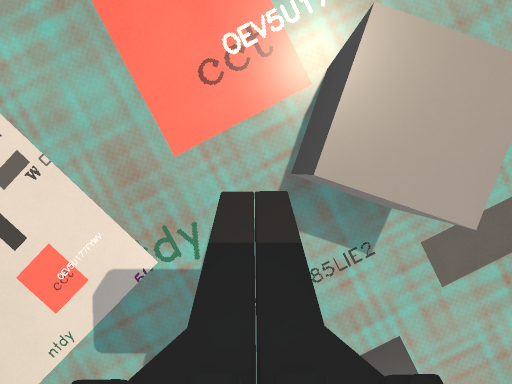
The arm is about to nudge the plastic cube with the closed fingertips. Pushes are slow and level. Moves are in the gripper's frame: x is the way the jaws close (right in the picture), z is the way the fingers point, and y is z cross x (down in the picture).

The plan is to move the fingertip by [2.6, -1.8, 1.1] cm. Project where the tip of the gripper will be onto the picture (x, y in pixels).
[345, 146]

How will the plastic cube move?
It slides, and turns clockwise by about 15° (seen from above).

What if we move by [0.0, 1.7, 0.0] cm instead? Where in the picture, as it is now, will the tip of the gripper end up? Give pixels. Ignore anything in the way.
[255, 263]
